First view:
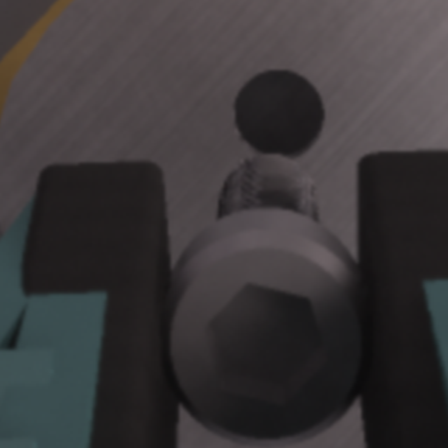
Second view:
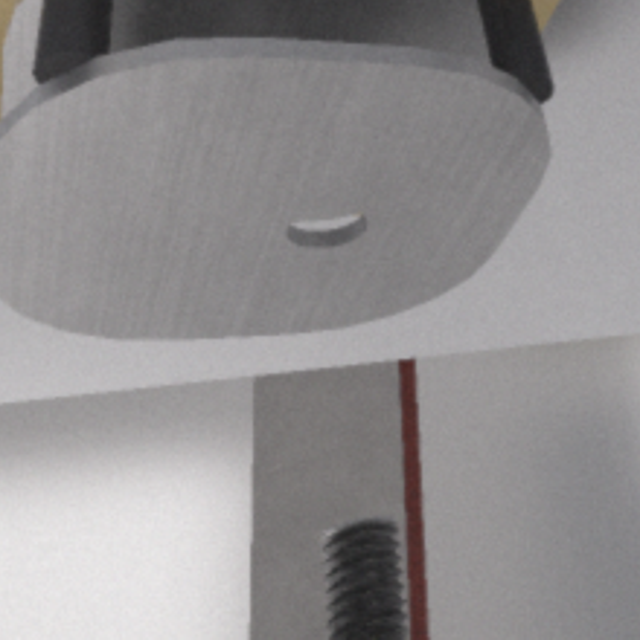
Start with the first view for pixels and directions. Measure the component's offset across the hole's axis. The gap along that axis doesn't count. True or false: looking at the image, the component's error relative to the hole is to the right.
False
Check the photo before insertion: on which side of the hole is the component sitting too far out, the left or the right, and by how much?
The left, 1 mm
